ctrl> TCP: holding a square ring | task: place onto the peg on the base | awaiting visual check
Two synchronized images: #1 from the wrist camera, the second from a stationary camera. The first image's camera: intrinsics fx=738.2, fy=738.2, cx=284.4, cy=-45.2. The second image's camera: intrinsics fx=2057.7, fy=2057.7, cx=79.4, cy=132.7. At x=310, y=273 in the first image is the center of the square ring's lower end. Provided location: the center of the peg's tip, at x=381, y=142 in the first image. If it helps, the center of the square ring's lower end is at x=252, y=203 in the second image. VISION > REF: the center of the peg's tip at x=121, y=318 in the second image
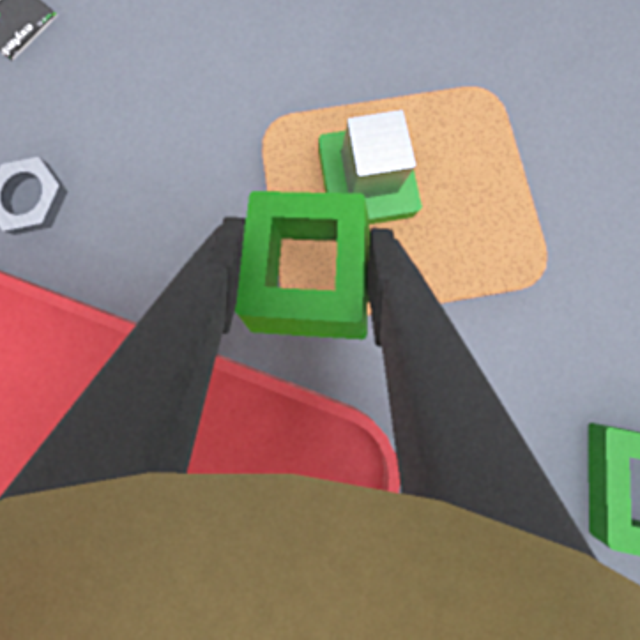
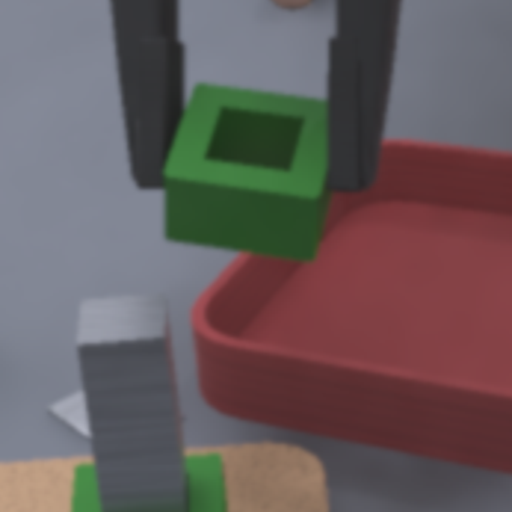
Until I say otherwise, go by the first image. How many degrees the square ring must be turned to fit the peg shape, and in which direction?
13° counterclockwise

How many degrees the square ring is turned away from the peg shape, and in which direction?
13° clockwise

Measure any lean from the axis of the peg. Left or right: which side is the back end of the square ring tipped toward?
Left

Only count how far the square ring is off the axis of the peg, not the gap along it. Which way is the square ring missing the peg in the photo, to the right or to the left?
It's missing it to the left.

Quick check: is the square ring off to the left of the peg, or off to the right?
It's off to the left.

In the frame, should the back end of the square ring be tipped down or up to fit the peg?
down

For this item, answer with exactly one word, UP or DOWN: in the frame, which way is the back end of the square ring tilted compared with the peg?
UP

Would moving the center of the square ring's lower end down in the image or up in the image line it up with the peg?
up

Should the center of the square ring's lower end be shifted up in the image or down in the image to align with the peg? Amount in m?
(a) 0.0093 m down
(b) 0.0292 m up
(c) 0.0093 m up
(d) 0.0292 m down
b
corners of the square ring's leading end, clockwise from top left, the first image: x=261, y=214, x=370, y=218, x=367, y=340, x=247, y=332
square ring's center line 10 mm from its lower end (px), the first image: x=304, y=258
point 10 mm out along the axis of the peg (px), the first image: x=385, y=131
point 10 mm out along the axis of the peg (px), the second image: x=114, y=262
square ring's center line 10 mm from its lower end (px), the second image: x=254, y=156
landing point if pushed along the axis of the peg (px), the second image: x=255, y=227
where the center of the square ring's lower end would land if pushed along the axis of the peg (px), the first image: x=310, y=275

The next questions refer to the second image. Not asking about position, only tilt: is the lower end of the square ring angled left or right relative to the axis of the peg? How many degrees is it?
left, 5°
